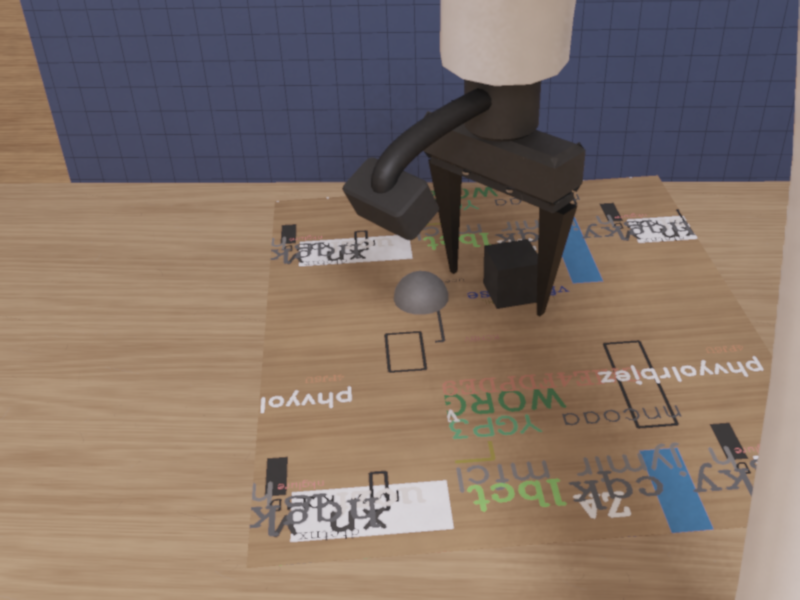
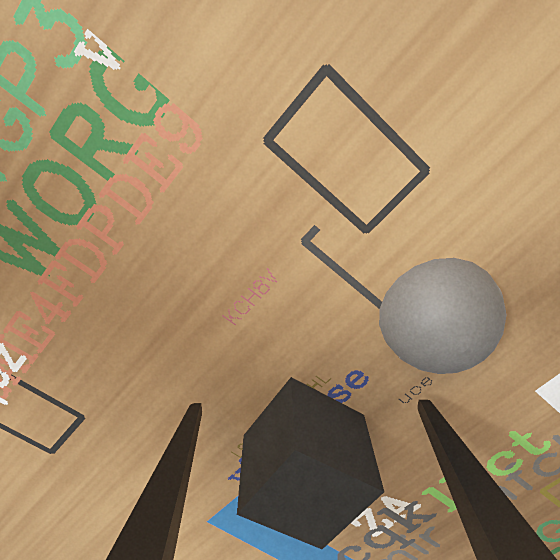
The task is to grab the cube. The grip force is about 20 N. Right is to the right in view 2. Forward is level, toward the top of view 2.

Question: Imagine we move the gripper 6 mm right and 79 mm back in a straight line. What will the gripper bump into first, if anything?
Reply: Nothing
